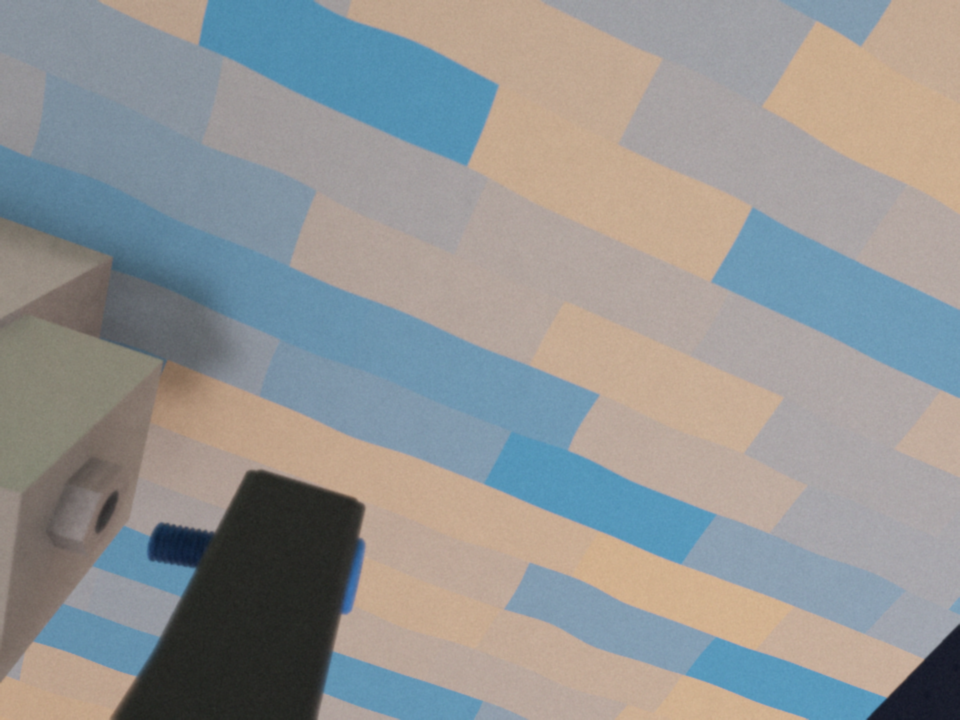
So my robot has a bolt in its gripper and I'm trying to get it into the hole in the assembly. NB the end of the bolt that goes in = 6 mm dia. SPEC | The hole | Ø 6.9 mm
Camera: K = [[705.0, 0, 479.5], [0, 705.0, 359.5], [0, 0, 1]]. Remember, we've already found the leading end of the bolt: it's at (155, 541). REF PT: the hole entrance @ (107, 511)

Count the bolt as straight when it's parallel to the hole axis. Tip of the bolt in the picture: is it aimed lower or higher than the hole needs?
lower
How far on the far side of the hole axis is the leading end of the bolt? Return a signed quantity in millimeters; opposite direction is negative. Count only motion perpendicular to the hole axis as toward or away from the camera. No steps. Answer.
-2.6
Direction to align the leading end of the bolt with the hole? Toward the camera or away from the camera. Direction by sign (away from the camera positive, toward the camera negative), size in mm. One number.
+2.6
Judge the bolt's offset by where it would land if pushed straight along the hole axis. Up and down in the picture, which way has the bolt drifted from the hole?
Down
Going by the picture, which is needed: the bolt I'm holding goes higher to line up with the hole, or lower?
higher
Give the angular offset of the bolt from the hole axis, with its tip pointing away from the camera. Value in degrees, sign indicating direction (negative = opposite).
+6.8
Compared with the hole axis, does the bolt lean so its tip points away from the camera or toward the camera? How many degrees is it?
6.8 degrees away
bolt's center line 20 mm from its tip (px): (286, 564)
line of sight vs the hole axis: 75.0 degrees
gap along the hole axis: 8.8 mm
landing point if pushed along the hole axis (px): (96, 523)
